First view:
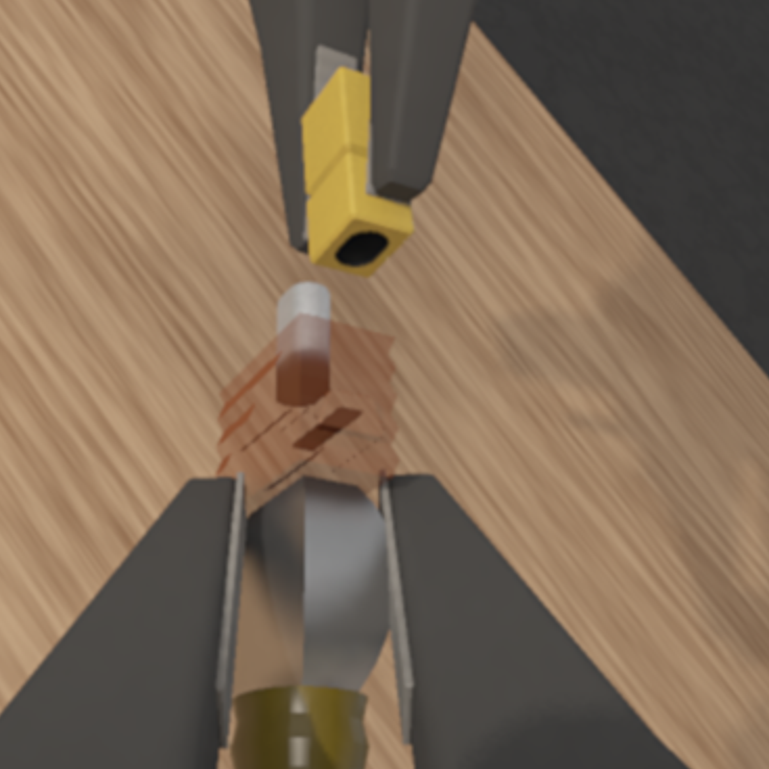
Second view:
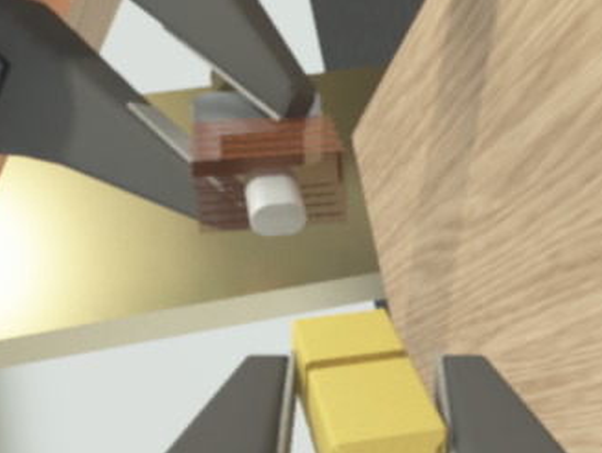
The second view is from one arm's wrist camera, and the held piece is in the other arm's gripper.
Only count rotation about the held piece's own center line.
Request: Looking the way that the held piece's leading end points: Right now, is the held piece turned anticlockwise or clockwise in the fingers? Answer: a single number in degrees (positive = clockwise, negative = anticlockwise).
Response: 28

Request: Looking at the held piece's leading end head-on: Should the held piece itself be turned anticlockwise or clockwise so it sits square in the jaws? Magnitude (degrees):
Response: 28° clockwise
